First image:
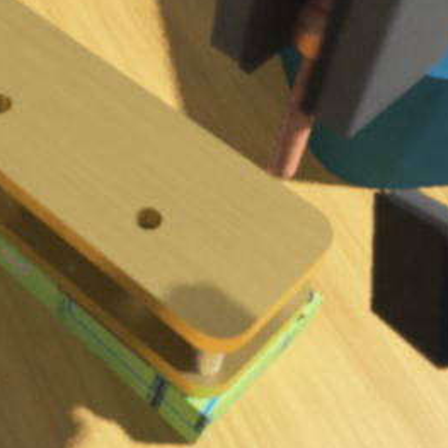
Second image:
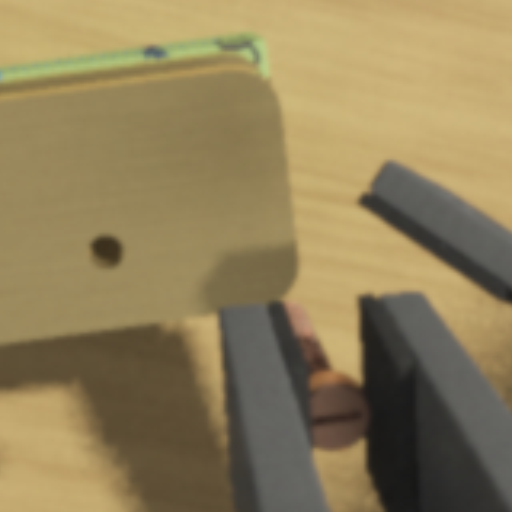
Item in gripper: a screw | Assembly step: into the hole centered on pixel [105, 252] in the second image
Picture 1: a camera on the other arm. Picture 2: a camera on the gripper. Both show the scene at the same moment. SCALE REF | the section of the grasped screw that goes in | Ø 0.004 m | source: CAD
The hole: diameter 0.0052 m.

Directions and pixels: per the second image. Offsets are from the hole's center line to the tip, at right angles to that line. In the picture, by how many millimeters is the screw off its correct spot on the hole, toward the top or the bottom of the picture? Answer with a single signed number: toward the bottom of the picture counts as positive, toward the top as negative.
-1 mm

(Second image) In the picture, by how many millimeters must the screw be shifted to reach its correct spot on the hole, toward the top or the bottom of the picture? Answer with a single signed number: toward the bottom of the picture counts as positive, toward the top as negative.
+1 mm

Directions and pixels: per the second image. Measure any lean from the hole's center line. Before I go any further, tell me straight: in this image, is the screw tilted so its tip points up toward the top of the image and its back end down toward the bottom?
Yes

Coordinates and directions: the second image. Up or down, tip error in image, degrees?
Up 2°

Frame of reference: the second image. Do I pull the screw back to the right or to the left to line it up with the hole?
left

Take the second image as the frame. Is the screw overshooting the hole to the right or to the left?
right

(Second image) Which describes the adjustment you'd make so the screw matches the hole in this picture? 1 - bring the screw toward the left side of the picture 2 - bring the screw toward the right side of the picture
1

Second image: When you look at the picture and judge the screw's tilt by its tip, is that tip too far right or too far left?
The tip is too far left.

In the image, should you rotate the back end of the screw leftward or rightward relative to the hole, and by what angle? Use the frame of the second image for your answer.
Leftward, 2°

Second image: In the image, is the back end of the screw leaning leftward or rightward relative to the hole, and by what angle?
Rightward, 2°
